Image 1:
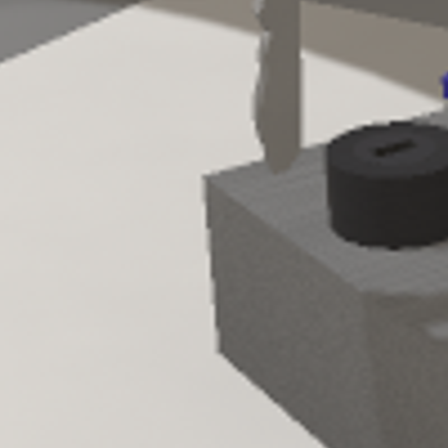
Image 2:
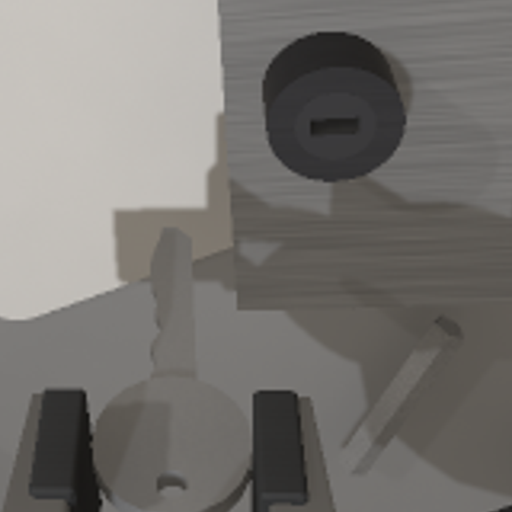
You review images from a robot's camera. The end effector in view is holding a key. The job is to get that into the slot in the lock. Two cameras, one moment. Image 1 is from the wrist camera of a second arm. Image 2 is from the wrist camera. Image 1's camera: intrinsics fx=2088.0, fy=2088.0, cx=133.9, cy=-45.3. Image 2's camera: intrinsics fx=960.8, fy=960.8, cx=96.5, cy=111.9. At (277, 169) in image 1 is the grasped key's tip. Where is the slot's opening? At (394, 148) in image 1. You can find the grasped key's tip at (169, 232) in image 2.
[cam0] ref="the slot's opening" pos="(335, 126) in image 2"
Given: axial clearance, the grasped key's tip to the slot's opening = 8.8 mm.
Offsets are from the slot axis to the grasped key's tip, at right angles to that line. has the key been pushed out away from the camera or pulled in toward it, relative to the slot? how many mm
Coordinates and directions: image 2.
pushed out away from the camera, 13 mm
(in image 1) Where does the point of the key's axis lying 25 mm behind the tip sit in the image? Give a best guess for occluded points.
(274, 14)
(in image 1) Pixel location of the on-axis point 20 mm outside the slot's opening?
(387, 32)
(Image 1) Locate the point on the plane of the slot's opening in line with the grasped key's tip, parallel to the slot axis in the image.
(281, 223)
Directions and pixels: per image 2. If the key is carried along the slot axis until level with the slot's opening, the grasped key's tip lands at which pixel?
(171, 200)
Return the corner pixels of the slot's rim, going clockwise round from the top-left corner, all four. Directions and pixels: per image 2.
(310, 119), (360, 117), (359, 133), (310, 135)
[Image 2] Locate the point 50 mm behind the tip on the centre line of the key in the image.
(172, 497)
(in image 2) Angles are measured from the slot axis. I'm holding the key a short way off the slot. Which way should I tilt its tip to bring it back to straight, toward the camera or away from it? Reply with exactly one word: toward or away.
away
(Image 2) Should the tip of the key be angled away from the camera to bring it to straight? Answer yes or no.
yes
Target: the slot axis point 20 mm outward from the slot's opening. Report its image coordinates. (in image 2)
(351, 198)
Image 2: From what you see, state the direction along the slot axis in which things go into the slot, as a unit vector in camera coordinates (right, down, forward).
[0.09, -0.53, 0.85]
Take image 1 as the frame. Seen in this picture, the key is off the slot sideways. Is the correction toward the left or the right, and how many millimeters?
Toward the right, 18 mm
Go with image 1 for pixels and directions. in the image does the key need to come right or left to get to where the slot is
right
